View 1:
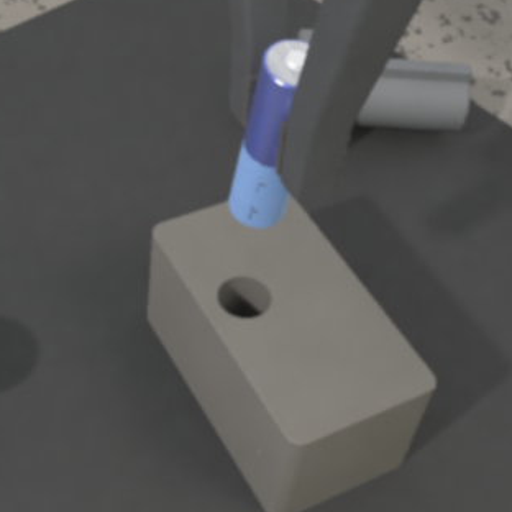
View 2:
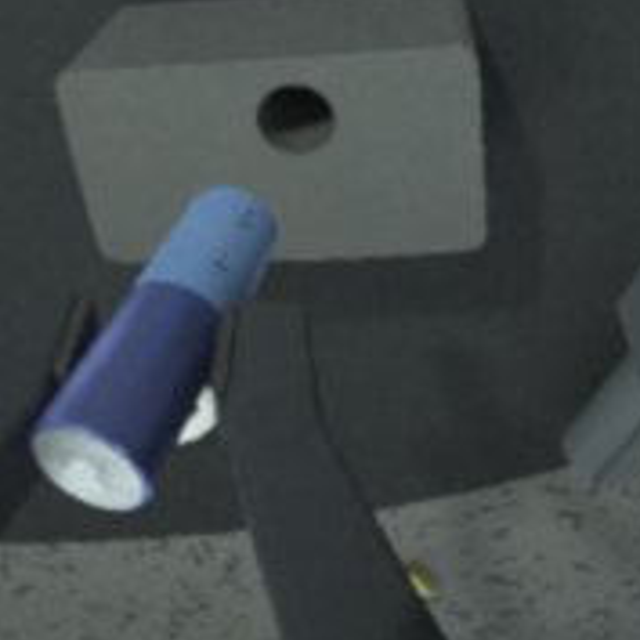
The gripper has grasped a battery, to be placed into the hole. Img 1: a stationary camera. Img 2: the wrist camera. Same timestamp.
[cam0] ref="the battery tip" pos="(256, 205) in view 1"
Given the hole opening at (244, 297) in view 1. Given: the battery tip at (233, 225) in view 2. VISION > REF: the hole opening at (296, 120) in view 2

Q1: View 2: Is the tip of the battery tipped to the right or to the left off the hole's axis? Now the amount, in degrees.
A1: 8° right
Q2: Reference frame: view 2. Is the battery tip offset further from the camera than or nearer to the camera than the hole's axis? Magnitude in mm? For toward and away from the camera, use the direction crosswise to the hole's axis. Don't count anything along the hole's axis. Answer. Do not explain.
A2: 2 mm nearer
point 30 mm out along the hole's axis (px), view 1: (256, 224)
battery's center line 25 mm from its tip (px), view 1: (275, 140)
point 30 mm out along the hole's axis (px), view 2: (274, 203)
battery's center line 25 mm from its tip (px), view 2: (171, 330)
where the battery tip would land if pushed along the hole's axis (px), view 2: (273, 103)
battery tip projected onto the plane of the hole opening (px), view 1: (239, 311)
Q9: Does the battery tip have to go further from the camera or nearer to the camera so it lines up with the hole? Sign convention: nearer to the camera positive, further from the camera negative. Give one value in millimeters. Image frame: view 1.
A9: -5
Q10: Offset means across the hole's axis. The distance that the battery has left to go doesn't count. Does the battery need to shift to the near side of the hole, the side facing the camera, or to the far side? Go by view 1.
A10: far
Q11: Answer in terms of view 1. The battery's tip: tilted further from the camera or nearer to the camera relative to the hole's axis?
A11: further
